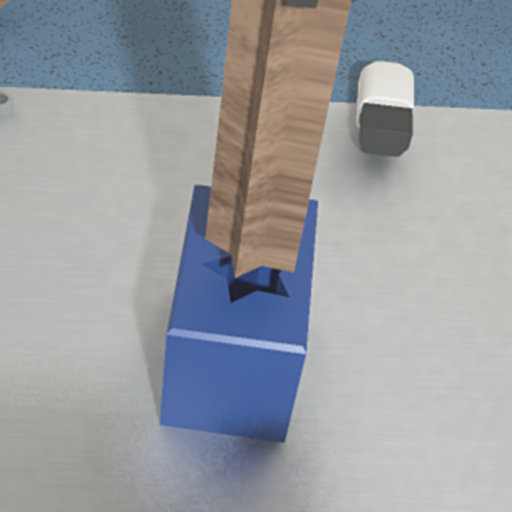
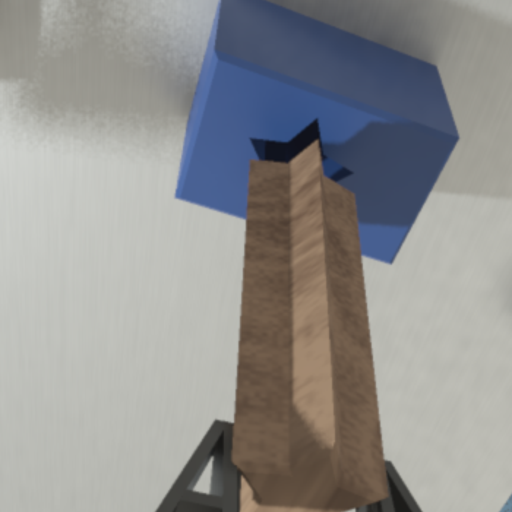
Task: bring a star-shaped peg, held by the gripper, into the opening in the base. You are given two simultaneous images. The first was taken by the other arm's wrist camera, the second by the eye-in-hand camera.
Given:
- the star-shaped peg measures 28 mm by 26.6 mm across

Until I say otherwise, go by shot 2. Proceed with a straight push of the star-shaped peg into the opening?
Yes. It's lined up and straight, so slide it straight in.
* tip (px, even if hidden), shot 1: (254, 248)
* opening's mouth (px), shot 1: (251, 270)
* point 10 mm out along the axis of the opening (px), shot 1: (254, 246)
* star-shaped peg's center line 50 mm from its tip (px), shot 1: (277, 108)
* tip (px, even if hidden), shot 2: (296, 190)
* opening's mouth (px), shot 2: (296, 172)
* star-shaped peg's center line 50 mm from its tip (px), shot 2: (299, 312)
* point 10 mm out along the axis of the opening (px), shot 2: (297, 191)
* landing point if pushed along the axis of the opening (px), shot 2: (296, 172)
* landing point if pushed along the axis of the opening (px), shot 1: (251, 270)
